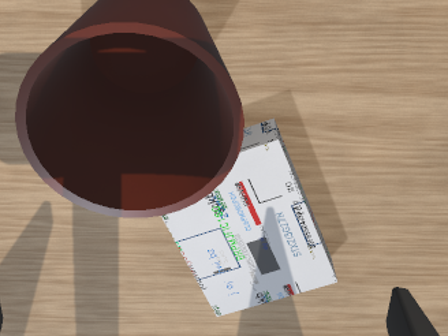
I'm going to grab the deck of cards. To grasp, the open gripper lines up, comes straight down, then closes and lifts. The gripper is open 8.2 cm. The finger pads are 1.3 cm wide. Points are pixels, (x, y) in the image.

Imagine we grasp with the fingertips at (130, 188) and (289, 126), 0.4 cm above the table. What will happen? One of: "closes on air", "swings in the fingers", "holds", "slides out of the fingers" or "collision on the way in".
holds
